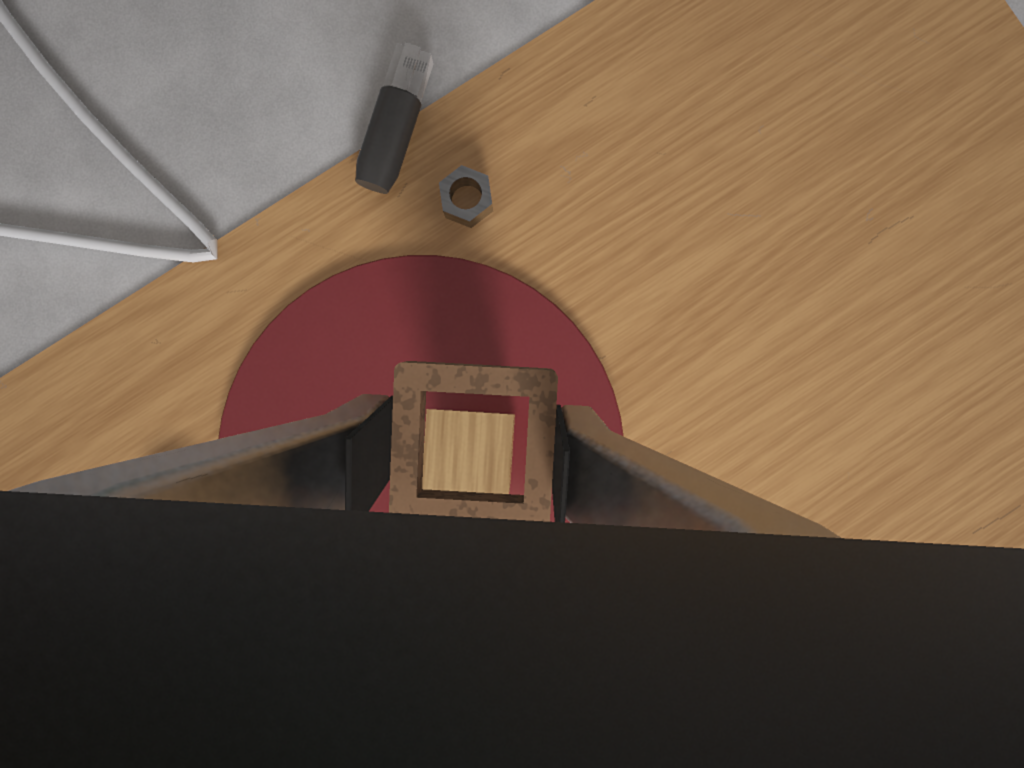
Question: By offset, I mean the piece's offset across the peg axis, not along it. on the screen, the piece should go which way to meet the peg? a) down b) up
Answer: a

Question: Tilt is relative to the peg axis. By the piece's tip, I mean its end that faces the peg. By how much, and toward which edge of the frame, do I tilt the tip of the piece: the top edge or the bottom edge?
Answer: 7° toward the bottom edge

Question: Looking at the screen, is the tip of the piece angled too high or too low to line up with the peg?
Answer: Too high

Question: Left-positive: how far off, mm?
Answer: -3 mm

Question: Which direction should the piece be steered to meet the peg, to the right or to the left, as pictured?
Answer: It should be steered to the left.

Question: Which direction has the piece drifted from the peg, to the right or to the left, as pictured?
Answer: It has drifted to the right.
